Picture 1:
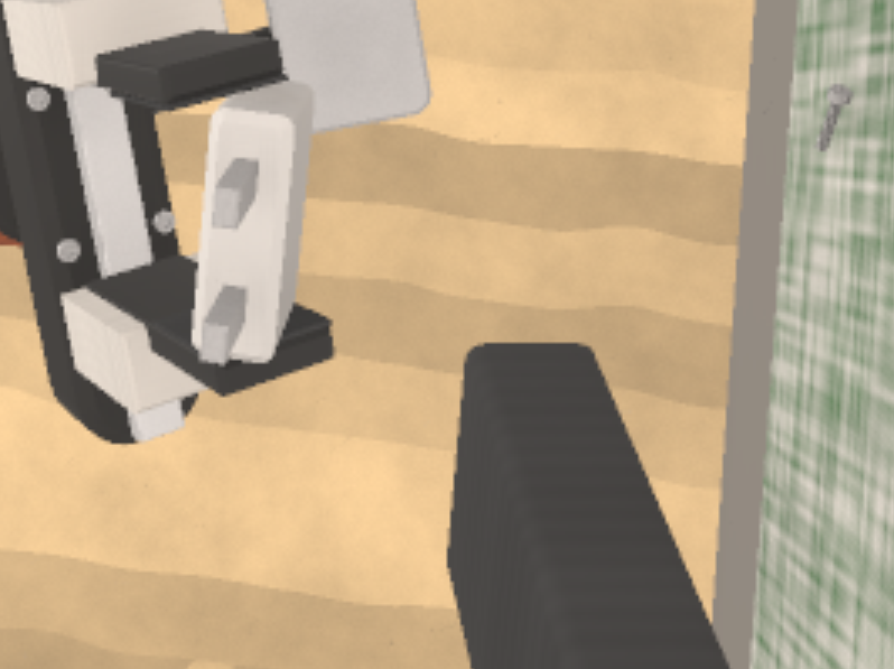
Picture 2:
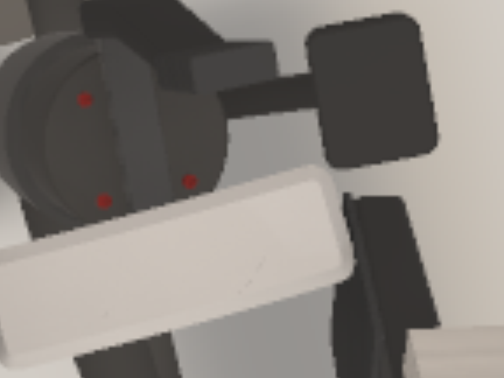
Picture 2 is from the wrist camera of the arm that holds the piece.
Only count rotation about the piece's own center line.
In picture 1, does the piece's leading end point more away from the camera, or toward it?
toward

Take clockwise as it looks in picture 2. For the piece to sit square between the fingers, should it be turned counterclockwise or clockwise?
clockwise

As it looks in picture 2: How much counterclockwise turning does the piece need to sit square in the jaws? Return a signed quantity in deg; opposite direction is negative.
-15

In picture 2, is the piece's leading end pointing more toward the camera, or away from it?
away

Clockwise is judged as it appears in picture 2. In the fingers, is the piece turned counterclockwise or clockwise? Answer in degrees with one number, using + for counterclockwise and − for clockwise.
+15
